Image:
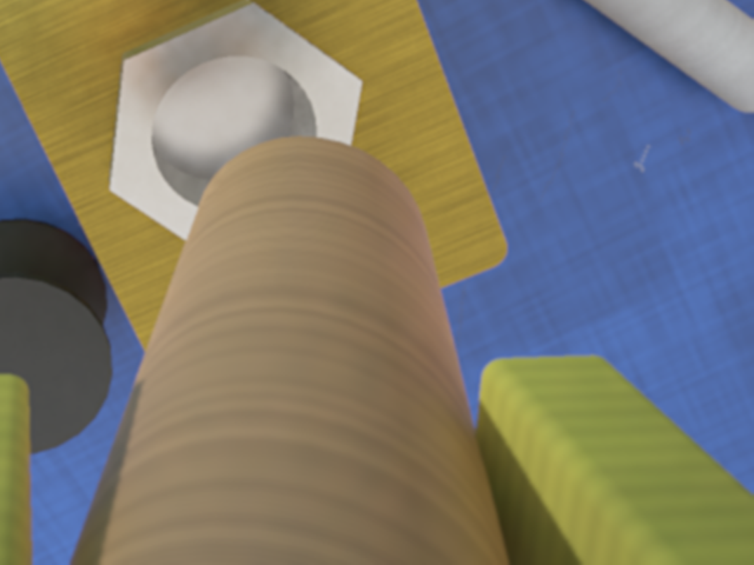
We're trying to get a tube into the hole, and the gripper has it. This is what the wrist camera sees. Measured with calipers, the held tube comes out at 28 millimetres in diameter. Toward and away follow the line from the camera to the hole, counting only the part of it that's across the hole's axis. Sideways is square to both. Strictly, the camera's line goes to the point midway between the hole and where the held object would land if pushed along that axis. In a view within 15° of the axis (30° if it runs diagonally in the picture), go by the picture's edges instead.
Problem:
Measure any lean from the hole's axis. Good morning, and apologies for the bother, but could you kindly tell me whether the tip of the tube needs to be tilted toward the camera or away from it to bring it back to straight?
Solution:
Toward
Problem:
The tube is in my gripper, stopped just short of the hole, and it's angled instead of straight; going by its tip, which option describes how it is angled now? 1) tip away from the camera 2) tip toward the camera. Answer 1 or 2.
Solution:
1
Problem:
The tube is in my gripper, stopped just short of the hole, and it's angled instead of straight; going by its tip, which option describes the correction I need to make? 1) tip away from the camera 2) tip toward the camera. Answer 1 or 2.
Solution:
2
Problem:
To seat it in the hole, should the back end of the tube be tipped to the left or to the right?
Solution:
right
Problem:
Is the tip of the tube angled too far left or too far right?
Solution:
Too far right
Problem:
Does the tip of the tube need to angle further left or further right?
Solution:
Further left
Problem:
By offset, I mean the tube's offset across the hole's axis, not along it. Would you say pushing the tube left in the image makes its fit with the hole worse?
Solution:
No
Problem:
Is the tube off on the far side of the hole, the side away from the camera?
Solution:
No
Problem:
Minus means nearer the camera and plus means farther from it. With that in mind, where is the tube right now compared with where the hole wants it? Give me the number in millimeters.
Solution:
-0.8 mm
